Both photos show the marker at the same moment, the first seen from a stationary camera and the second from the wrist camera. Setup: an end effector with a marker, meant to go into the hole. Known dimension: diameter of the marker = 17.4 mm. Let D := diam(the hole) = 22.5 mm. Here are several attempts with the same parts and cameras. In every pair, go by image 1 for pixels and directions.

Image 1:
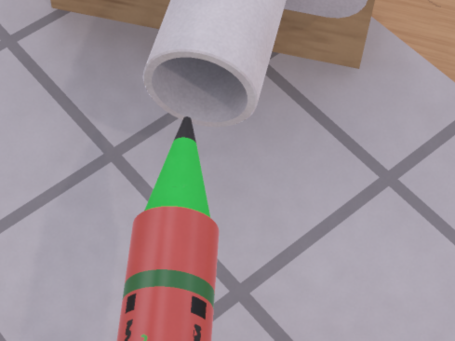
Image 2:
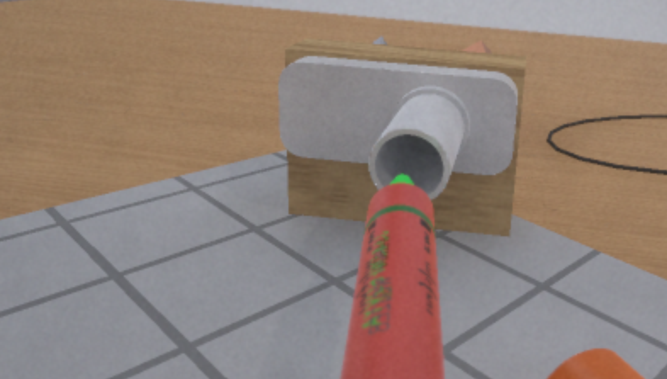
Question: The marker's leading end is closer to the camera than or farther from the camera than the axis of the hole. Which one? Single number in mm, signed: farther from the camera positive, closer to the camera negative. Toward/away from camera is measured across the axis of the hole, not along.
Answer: -1.4
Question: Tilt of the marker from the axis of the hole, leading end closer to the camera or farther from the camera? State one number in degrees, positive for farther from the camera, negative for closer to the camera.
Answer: +2
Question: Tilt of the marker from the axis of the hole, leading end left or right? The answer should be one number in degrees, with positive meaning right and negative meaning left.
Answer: -10
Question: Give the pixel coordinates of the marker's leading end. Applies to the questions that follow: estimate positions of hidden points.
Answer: (187, 118)
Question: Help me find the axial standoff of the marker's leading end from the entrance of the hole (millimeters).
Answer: 9.4 mm

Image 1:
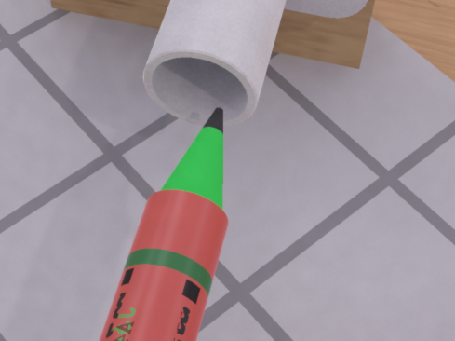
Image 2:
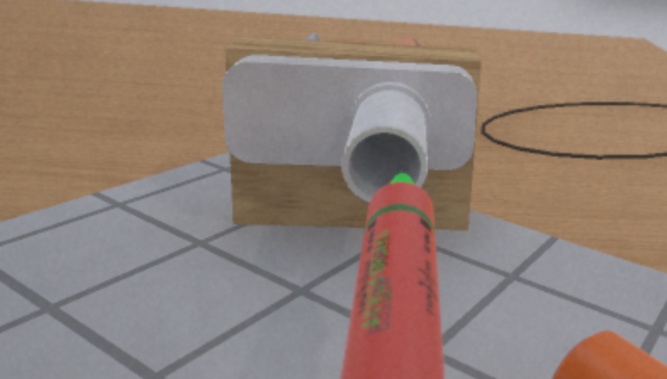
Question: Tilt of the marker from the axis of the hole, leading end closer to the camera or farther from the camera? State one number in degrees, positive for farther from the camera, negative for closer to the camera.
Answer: 0
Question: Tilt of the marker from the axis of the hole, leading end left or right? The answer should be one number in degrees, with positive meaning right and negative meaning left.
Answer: 0
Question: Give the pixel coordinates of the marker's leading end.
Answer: (219, 109)
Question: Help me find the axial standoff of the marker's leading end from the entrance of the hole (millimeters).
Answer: 3.9 mm
